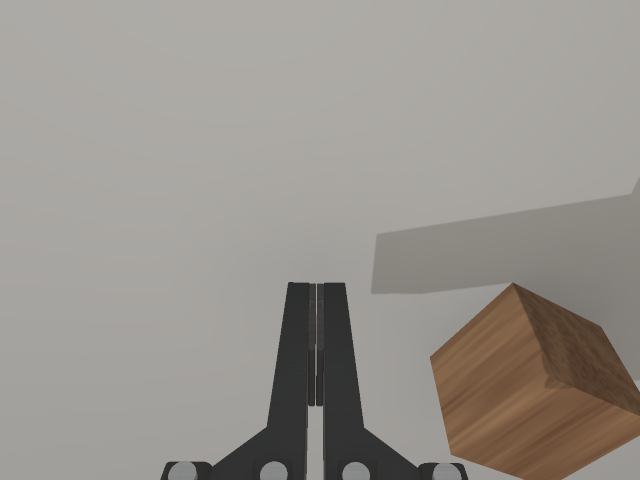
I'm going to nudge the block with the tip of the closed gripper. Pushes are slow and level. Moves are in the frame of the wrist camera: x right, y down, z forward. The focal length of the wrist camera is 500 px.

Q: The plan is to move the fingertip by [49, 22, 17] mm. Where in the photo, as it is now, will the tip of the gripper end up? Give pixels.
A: [480, 380]

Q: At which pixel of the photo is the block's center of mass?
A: [530, 386]

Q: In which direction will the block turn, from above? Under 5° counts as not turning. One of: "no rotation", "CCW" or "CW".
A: CCW
